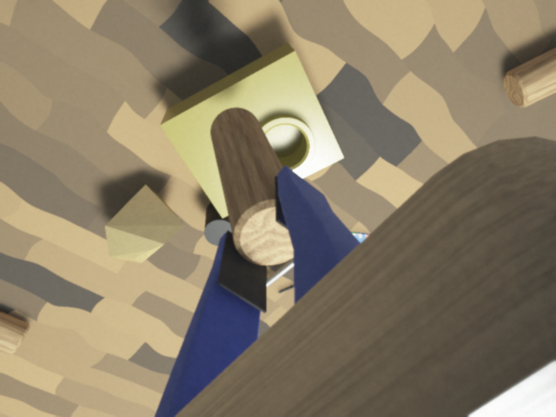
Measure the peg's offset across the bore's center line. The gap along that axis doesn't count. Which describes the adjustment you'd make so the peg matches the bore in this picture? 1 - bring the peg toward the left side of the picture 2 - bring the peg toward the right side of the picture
2
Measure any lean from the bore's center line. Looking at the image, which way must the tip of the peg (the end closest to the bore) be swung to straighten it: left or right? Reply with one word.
right
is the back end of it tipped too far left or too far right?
right
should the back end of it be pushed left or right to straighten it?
left
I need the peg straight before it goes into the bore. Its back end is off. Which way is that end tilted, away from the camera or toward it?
Away from the camera.
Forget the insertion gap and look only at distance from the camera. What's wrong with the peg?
Too close to the camera.
